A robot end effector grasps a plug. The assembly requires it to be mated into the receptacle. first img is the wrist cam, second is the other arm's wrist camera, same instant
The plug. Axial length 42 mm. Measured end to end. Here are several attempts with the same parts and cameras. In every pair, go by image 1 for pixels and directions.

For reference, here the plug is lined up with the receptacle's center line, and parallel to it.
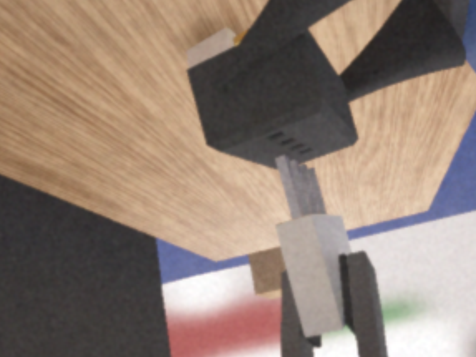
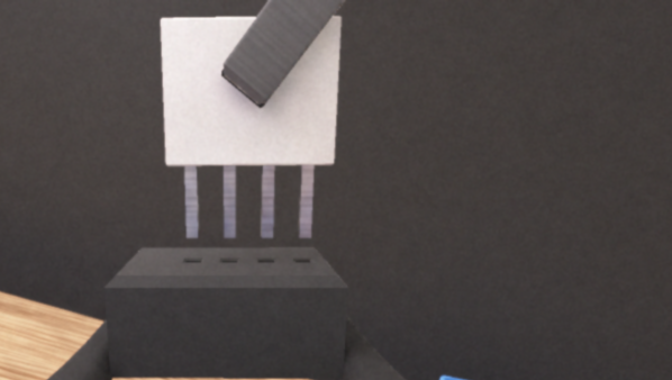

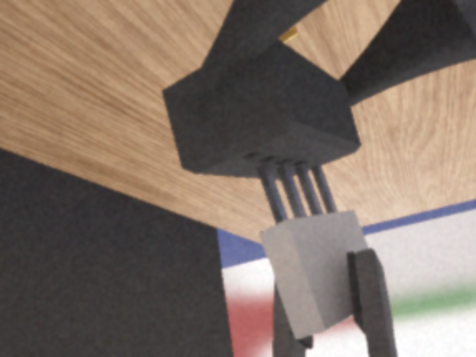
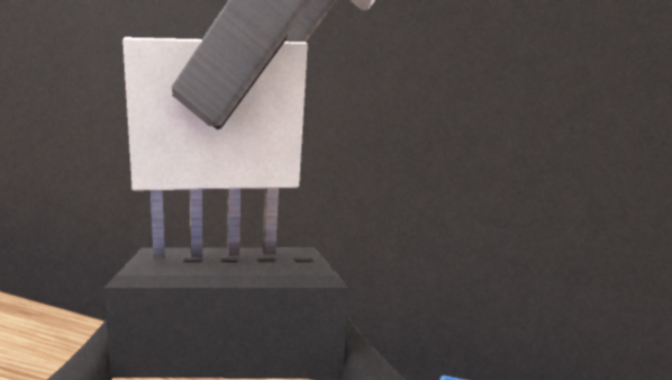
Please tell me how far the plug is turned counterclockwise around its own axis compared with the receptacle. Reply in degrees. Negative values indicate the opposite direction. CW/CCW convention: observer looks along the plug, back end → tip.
9
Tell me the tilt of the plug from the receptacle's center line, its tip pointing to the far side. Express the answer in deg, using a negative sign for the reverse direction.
3
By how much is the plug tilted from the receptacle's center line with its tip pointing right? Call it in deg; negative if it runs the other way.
-4

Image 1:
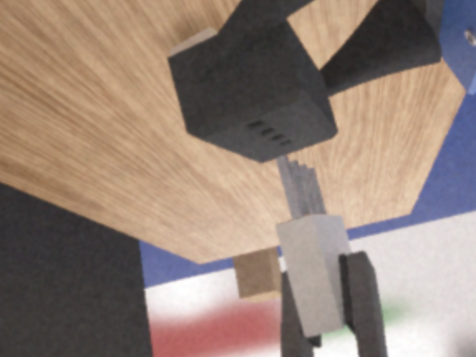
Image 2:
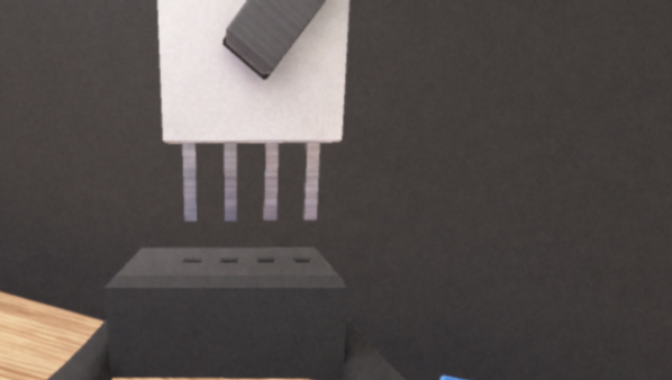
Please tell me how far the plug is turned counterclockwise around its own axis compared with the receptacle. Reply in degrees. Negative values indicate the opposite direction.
2
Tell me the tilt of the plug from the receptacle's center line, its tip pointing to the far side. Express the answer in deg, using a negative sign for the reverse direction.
0
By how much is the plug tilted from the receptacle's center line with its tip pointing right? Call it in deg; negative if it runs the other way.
0

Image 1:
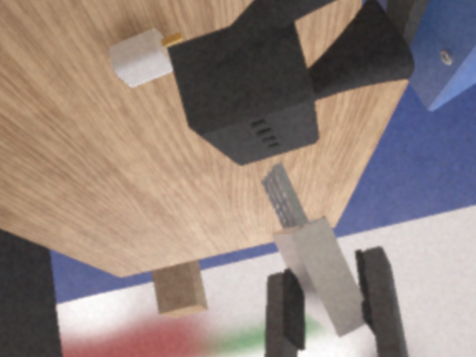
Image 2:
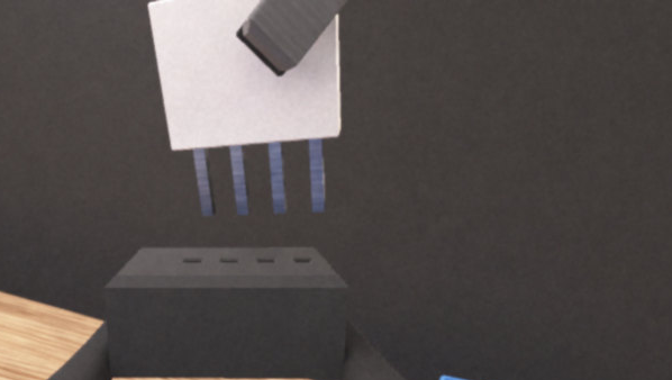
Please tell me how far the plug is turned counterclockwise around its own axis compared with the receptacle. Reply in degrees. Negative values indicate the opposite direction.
-15
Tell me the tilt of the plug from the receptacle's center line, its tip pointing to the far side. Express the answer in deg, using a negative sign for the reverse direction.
-6
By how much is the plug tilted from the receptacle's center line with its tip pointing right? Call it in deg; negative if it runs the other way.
-9

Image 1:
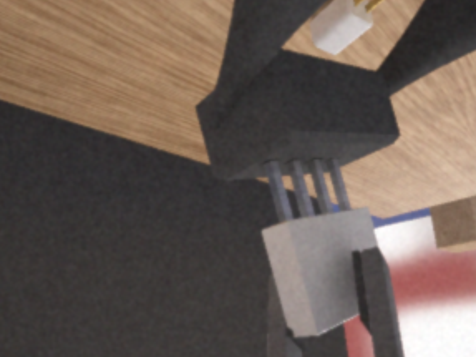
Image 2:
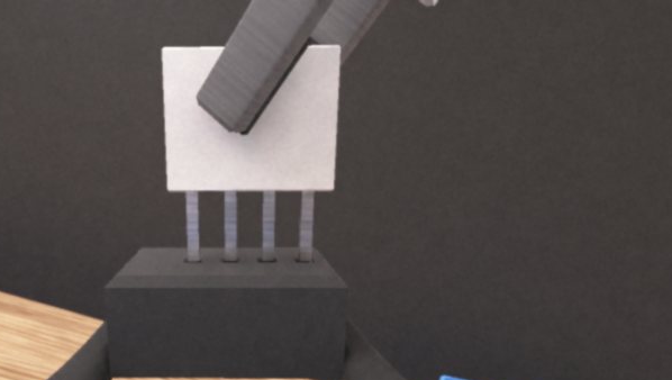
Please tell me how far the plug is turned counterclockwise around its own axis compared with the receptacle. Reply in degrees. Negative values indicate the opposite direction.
0
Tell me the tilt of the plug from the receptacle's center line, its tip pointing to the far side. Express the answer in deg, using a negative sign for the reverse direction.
0
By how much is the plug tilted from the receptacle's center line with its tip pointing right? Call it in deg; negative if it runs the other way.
0

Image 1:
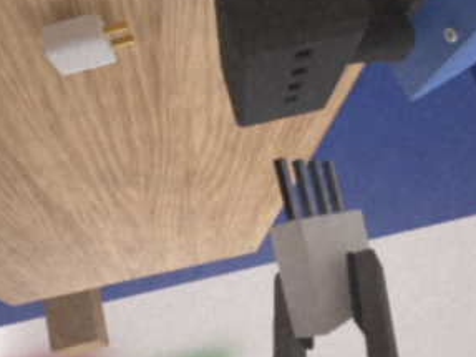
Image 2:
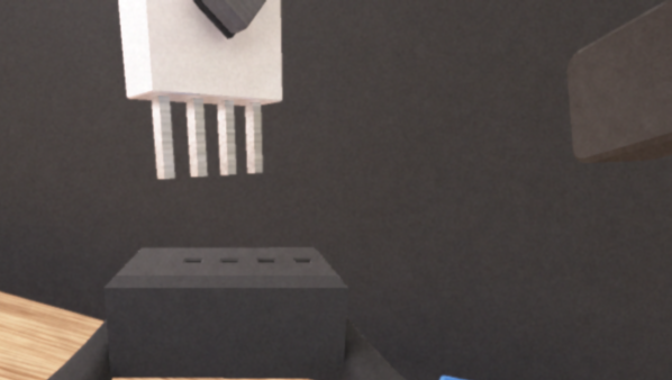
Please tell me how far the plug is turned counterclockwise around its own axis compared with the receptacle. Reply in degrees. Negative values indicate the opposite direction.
41
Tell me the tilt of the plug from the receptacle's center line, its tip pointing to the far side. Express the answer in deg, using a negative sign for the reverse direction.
-2
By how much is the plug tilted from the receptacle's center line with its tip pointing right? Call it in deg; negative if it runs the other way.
2
